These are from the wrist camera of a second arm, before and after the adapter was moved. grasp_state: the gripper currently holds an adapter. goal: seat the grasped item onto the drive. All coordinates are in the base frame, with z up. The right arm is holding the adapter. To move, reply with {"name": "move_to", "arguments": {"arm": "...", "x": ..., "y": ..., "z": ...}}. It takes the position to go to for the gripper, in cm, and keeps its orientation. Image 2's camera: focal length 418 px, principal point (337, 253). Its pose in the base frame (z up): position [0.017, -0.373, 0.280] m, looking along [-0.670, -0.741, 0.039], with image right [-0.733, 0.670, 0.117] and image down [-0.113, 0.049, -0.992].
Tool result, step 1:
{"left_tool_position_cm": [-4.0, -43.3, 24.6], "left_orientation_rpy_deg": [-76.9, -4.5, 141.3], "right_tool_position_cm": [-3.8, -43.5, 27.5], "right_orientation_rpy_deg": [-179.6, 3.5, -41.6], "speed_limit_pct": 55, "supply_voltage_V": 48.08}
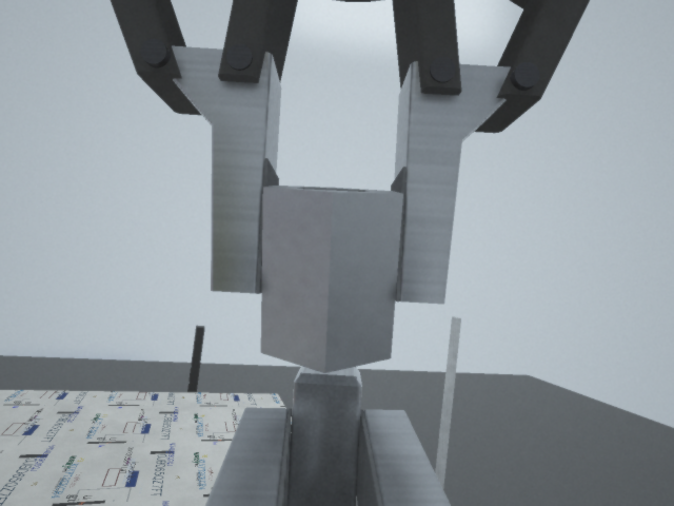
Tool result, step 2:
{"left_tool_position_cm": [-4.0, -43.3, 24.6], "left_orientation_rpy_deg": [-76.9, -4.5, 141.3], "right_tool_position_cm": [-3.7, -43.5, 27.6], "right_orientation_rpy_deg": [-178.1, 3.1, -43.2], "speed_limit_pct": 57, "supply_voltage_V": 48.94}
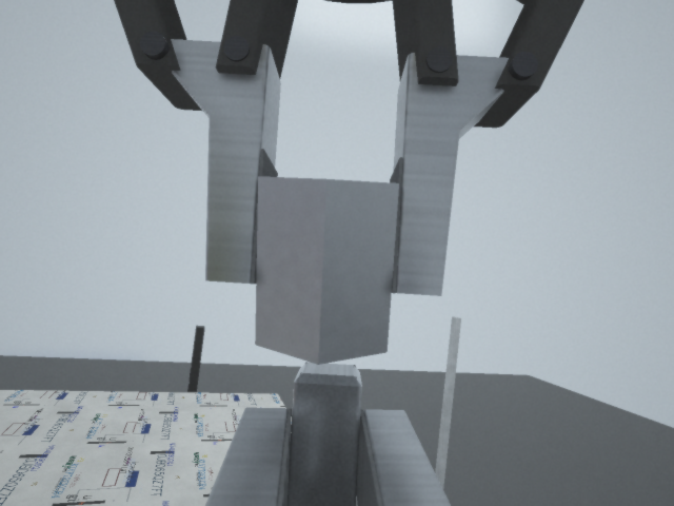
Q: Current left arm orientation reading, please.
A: [-76.9, -4.5, 141.3]
